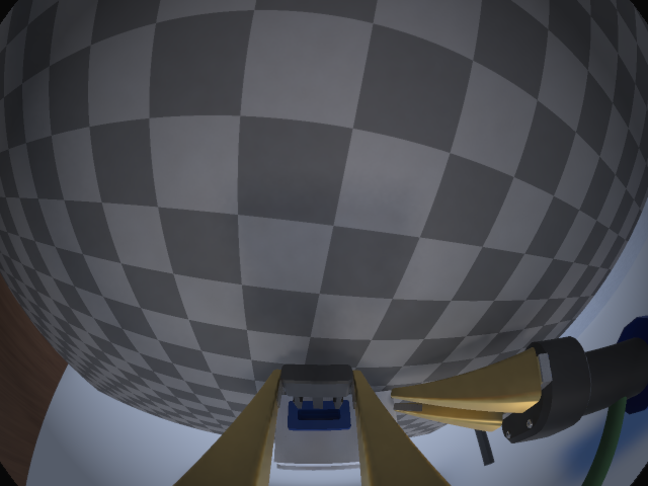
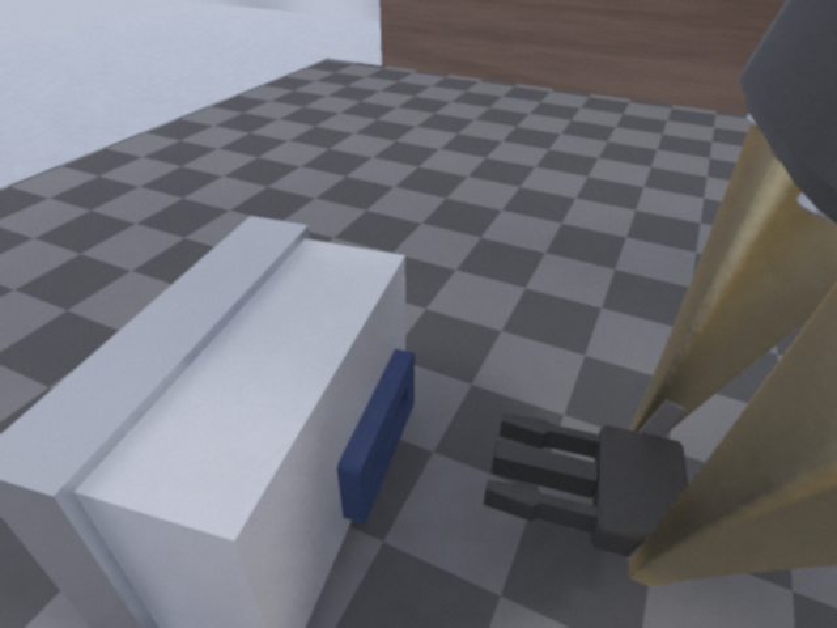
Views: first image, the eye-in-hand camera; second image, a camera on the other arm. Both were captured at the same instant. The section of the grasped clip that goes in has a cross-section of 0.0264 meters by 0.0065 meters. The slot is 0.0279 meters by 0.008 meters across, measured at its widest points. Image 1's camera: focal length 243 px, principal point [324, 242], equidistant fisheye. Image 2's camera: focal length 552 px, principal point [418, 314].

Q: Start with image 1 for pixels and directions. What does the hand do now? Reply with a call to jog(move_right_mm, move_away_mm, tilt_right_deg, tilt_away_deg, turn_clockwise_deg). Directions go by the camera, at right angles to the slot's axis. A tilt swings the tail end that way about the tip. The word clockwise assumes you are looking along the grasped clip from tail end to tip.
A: jog(-0.1, 0.4, 0, 0, -1)
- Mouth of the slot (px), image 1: [318, 414]
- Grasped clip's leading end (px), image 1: [318, 403]
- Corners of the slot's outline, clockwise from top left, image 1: [297, 409], [340, 408], [340, 419], [297, 420]
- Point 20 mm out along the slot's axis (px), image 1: [318, 406]
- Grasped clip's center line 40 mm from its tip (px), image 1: [316, 376]
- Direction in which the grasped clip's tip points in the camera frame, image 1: [0.00, 0.83, 0.56]
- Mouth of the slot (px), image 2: [391, 432]
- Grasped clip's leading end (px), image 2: [493, 456]
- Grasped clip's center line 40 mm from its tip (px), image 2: [669, 498]
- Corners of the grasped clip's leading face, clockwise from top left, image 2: [503, 412], [500, 429], [482, 505], [485, 488]
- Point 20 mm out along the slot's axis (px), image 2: [469, 451]
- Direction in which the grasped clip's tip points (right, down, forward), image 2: [-0.96, -0.18, 0.22]
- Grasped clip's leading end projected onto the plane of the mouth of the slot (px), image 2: [391, 431]
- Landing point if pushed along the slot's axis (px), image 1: [319, 415]

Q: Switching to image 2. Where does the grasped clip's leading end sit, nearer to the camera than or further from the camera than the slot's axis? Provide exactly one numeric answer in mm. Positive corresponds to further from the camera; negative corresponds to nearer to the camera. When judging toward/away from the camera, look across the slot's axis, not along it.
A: -0.4
